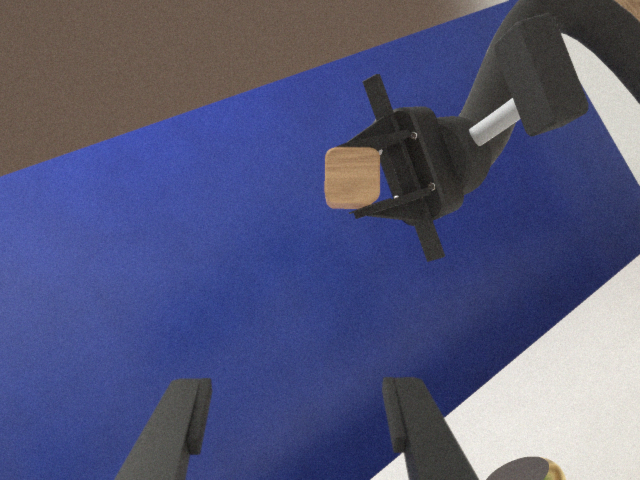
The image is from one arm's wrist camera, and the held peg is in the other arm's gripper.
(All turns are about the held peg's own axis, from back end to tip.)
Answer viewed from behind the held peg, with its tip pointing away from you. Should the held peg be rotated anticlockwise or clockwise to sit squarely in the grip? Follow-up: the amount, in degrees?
Clockwise, 20 deg
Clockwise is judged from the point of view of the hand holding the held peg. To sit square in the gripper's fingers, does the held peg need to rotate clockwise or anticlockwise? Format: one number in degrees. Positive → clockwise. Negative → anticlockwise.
20
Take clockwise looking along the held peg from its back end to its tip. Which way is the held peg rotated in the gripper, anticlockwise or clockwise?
Anticlockwise
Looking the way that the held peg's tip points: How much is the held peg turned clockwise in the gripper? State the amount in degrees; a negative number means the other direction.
-20
